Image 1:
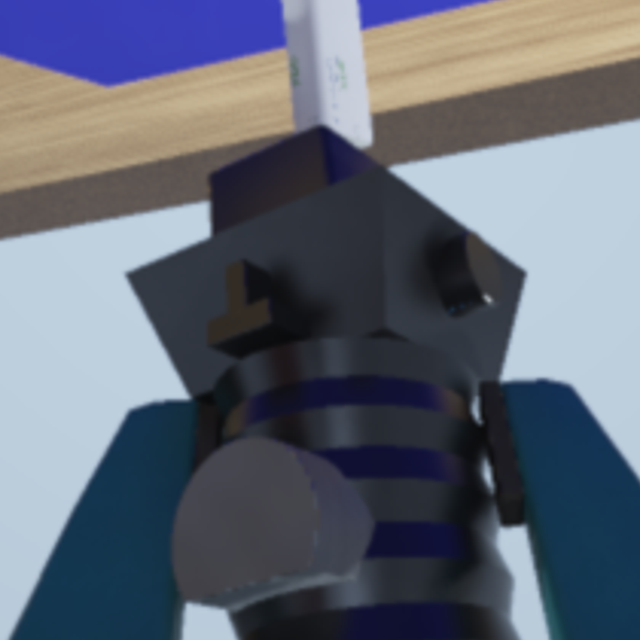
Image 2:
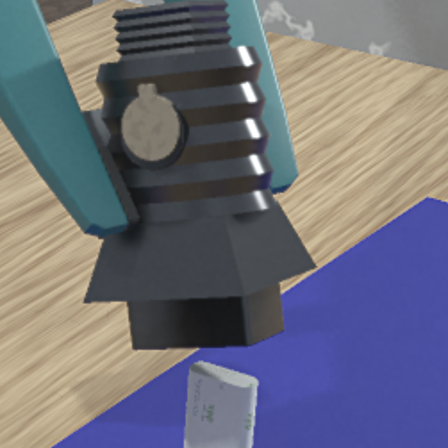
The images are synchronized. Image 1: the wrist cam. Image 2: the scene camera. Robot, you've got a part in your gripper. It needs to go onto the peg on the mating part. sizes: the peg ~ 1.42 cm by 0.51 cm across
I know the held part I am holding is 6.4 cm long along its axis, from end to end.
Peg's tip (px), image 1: [334, 140]
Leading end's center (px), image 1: [324, 189]
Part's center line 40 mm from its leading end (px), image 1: [367, 543]
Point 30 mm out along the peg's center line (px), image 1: [360, 393]
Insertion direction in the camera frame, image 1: [-0.10, -0.95, 0.28]
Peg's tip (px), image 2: [223, 374]
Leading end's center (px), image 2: [208, 340]
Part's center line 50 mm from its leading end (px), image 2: [179, 80]
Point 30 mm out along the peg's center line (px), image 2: [234, 232]
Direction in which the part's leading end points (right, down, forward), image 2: [0.11, 0.98, 0.16]
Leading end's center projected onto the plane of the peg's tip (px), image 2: [206, 369]
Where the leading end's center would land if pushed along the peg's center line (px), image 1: [319, 137]

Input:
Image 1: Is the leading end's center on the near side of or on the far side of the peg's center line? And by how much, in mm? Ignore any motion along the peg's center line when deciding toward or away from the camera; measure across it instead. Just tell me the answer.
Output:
Near side, 3 mm

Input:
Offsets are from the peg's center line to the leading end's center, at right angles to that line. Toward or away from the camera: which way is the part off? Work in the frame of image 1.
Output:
Toward the camera

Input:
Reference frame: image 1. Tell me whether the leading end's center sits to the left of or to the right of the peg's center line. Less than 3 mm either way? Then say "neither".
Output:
neither

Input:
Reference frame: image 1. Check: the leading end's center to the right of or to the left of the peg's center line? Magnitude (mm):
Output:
Left, 2 mm

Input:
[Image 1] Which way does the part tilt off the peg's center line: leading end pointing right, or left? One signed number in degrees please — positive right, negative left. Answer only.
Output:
-1

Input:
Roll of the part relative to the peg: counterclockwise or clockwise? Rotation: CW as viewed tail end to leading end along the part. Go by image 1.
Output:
Counterclockwise

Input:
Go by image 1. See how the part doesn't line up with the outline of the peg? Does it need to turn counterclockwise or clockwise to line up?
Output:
clockwise

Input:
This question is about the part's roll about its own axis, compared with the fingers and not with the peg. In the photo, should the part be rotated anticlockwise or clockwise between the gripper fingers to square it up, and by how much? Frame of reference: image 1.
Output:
It should be rotated 31° clockwise between the fingers.

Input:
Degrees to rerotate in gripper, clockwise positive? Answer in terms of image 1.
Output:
+31°

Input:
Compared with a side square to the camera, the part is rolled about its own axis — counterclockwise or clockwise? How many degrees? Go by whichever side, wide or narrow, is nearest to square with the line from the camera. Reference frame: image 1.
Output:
Counterclockwise, 30 deg

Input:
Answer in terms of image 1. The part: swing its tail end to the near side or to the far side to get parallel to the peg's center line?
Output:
Far side

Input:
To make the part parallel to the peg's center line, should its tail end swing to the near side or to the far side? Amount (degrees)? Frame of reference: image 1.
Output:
Far side, 21 deg
